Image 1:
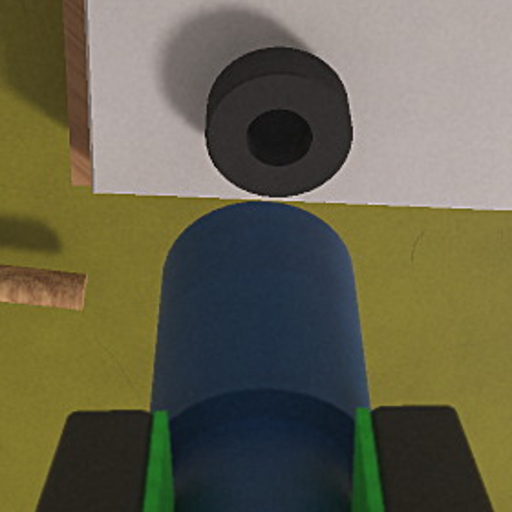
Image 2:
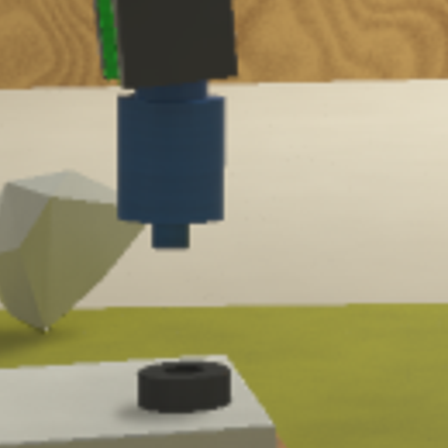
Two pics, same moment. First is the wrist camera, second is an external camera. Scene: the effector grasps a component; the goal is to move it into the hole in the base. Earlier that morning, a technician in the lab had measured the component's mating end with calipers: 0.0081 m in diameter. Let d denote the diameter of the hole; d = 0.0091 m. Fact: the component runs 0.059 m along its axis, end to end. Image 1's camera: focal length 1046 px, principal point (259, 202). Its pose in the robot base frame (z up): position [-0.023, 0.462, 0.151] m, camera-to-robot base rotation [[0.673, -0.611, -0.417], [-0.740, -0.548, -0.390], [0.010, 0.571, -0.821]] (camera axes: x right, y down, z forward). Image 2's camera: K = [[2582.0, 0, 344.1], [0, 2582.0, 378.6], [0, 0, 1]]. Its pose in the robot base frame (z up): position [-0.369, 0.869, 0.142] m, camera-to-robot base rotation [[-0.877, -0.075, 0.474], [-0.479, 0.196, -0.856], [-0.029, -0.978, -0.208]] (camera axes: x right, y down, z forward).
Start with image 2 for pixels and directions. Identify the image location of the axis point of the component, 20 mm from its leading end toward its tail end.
(170, 153)
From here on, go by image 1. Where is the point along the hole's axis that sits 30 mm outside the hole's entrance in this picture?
(285, 276)
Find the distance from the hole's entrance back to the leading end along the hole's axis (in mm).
27
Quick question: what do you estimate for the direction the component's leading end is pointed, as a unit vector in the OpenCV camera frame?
[-0.01, -0.61, 0.79]
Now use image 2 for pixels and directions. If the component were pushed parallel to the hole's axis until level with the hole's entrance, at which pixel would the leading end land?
(175, 373)
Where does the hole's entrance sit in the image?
(183, 369)
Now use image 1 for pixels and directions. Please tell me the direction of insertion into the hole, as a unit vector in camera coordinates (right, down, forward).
[-0.01, -0.57, 0.82]
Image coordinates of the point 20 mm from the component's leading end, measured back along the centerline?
(259, 376)
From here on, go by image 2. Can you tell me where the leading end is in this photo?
(170, 247)
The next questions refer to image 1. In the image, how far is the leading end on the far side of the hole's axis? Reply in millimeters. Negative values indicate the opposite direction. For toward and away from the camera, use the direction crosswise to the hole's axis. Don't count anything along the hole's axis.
-2
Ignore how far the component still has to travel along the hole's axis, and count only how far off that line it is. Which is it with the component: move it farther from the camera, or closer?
Move it farther from the camera, 2 mm.
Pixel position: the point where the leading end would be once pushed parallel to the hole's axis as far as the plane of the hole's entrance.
(255, 123)
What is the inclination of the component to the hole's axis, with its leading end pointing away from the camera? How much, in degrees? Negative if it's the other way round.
-3
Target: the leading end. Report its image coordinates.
(257, 245)
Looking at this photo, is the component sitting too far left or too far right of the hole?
It's sitting too far left.
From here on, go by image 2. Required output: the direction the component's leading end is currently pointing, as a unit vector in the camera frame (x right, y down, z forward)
[-0.02, 0.98, 0.19]
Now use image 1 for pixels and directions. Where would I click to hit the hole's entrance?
(279, 138)
